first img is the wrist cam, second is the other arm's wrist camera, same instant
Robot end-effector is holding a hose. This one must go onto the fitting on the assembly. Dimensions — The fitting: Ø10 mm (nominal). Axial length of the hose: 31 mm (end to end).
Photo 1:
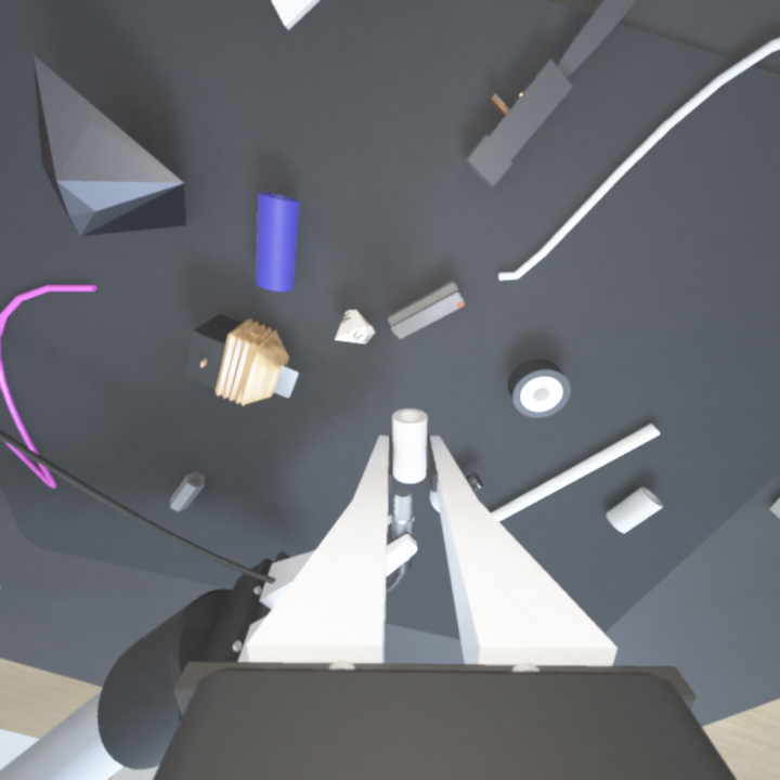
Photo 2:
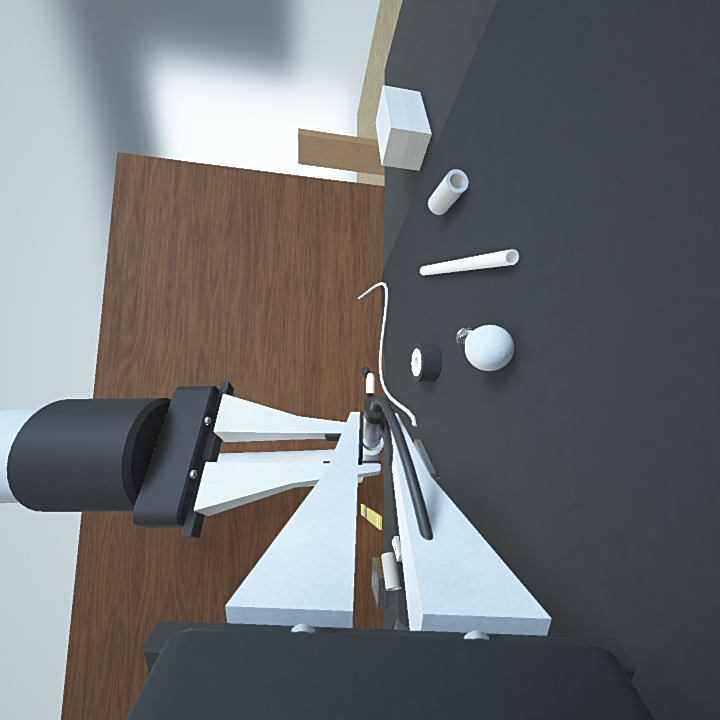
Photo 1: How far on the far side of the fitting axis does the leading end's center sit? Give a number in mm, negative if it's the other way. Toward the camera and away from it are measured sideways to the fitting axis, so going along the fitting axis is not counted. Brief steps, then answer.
Photo 1: leading end at (409, 473), fitting at (402, 492)
Photo 2: leading end at (370, 442), fitting at (371, 441)
Let g be the gap along the axis, d the offset away from photo 1's camera, and s the offset to the right in photo 1
s ≈ 3.1 mm
In photo 1 it looks 8.9 mm out along the axis: 0.8 g + 0.6 d - 0.01 s = 8.9
In photo 2 it looks -0.4 mm across the axis (right is positive): 0.98 d - 0.2 s = -0.4
Solving: g = 11.0 mm, d = 0.2 mm
Answer: 0.2

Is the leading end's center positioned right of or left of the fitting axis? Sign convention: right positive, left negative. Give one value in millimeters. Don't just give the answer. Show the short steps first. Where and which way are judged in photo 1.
Leading end at (409, 473), fitting at (402, 492)
Gap along the axis ≈ 11.0 mm
Pushed straight on, it lands at (409, 492)
Its miss has a component of 6.2 px right
Scale that way ≈ 2.0 px/mm
Offset = 6.2 / 2.0 = 3.1 mm
Answer: 3.1
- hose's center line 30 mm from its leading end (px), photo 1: (409, 418)
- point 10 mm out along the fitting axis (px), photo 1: (403, 475)
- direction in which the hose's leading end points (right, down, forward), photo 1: [0.02, 0.93, 0.37]
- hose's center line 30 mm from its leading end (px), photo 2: (368, 457)
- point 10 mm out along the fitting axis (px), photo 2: (370, 446)
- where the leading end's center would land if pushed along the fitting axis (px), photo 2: (371, 436)
